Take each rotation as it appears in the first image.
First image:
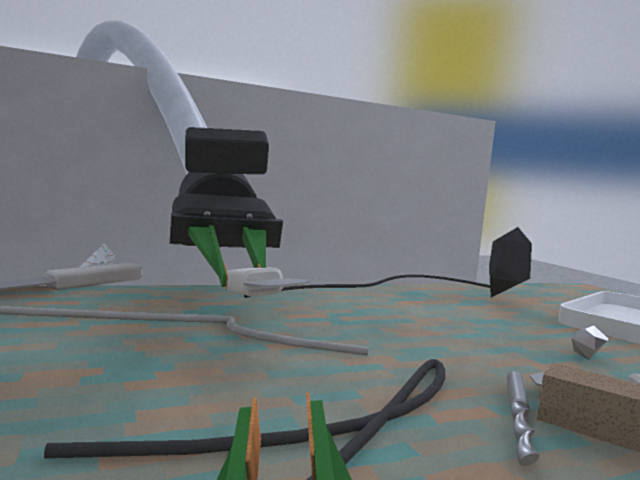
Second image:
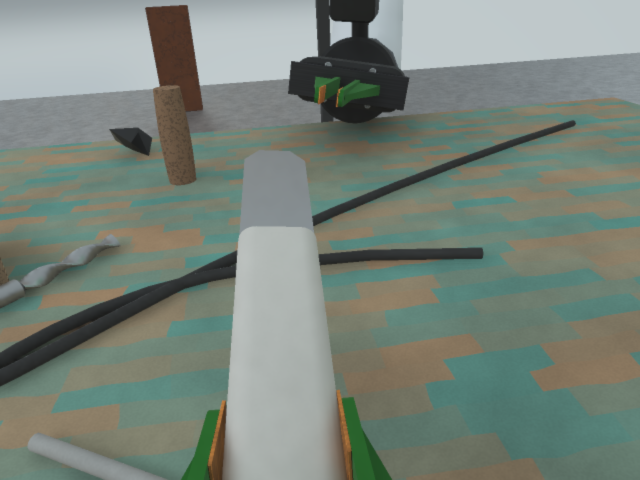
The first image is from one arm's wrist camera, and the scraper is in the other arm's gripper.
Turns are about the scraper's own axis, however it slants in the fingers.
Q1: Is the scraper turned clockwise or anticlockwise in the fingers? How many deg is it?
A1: 7° anticlockwise
